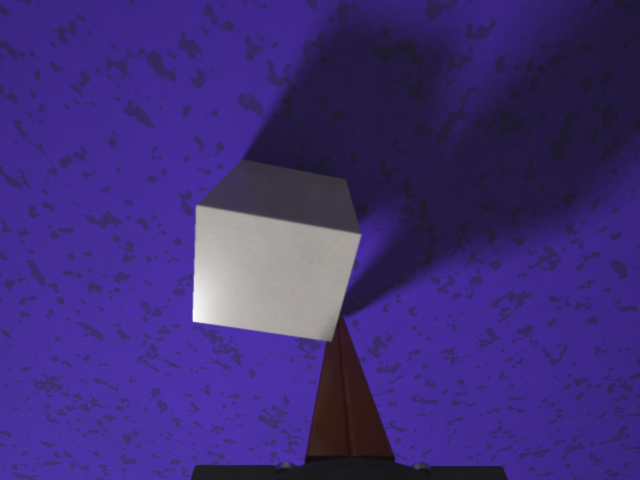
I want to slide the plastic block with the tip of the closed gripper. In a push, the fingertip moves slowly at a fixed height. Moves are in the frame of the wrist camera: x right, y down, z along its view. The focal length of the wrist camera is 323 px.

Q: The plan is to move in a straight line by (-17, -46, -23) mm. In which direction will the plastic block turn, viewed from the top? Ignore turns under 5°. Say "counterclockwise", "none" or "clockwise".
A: counterclockwise
